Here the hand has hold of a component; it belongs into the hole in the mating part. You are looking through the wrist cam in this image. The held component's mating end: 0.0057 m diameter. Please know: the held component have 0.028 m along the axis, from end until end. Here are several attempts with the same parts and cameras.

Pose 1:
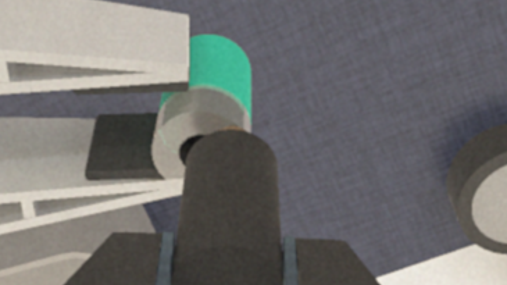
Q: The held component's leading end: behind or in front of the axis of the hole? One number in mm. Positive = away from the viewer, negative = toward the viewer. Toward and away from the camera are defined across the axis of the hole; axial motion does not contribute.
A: -2.3
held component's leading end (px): (232, 143)
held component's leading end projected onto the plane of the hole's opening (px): (232, 141)
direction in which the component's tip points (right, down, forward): [0.01, -0.54, 0.84]

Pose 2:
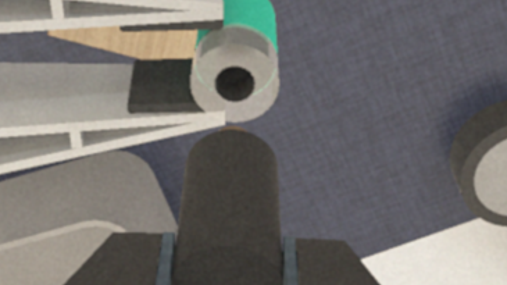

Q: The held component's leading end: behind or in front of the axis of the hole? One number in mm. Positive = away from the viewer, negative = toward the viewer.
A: 0.1
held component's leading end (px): (232, 143)
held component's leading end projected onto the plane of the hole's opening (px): (234, 85)
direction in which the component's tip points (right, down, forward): [0.01, -0.54, 0.84]

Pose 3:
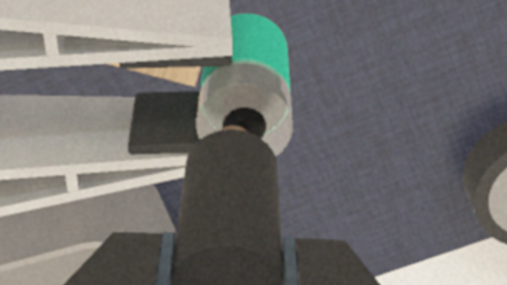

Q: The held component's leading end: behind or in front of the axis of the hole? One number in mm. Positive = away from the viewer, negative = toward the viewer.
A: -0.1
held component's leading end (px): (232, 143)
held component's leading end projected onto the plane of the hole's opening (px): (233, 125)
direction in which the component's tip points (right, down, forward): [0.01, -0.54, 0.84]

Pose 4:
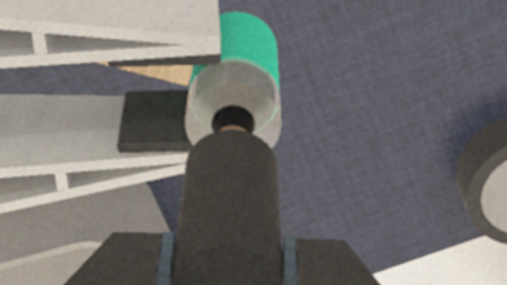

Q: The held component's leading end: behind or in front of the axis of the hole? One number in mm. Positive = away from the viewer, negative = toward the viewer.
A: 0.0
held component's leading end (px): (232, 143)
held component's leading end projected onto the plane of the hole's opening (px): (233, 124)
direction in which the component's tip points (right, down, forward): [0.01, -0.54, 0.84]

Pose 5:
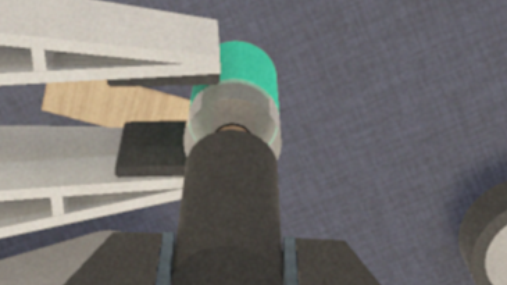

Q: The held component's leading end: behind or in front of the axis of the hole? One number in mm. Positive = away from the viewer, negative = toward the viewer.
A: -1.3
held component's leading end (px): (232, 143)
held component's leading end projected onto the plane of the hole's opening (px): (232, 135)
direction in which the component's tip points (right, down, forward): [0.01, -0.54, 0.84]

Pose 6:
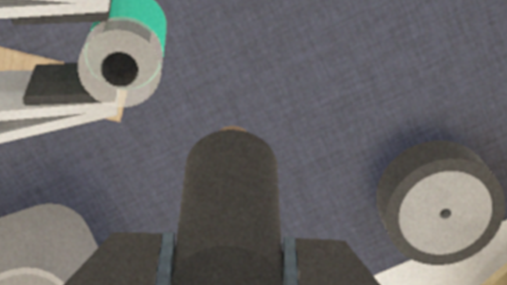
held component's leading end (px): (232, 143)
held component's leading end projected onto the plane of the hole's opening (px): (226, 72)
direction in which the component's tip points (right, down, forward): [0.01, -0.54, 0.84]

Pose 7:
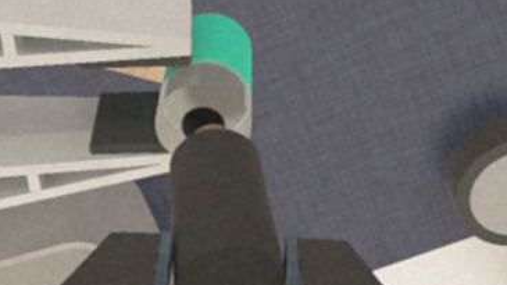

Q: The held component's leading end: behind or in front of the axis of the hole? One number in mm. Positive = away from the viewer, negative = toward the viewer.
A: -0.7
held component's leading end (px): (212, 141)
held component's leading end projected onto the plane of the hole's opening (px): (213, 122)
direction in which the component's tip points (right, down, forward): [-0.10, -0.55, 0.83]

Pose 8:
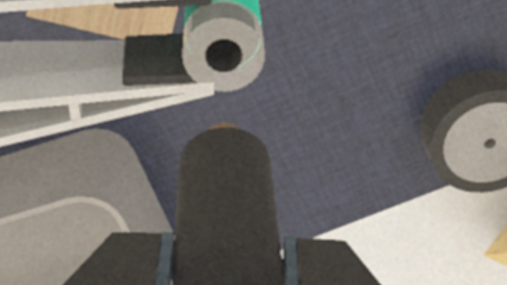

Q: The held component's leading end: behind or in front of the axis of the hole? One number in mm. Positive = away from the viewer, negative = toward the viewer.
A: -1.5
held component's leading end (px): (224, 139)
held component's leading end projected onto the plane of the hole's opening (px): (221, 47)
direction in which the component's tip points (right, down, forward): [-0.04, -0.56, 0.83]
